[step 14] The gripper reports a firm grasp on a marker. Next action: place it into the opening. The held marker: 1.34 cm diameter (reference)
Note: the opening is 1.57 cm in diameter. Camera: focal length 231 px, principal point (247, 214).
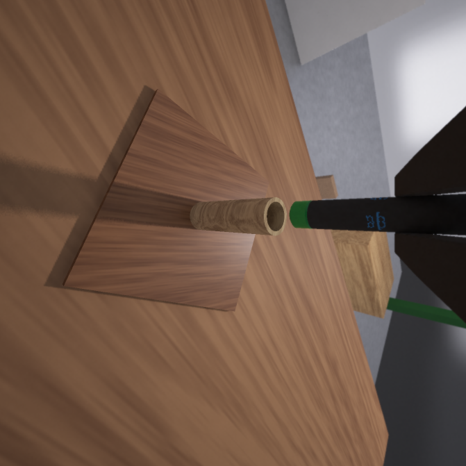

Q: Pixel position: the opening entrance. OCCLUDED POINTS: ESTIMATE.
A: (276, 216)

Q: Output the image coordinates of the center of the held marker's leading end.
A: (295, 214)

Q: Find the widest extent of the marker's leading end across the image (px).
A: 23 px

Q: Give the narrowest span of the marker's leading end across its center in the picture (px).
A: 12 px

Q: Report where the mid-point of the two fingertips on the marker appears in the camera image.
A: (404, 214)

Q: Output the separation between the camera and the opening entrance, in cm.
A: 12.3 cm

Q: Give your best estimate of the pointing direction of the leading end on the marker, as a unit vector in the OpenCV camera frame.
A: [-0.74, 0.00, 0.67]

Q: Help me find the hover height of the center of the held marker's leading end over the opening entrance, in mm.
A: 11.1 mm

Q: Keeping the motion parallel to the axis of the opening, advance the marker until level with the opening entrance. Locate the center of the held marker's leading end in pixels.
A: (277, 214)

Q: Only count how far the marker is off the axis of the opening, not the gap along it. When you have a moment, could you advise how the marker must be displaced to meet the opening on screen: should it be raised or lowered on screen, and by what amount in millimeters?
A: Lowered, 1.0 mm

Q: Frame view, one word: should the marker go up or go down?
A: down

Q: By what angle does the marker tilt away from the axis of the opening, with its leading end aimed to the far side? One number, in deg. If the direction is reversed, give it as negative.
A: -1.0

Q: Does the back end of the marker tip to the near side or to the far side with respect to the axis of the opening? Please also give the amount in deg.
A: Far side, 1.0°
